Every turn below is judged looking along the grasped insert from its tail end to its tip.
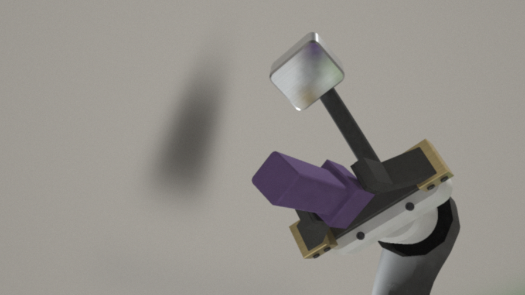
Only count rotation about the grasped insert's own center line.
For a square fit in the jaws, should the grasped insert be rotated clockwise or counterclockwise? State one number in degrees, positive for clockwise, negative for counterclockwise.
-17.5

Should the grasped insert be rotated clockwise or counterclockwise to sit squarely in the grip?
Counterclockwise
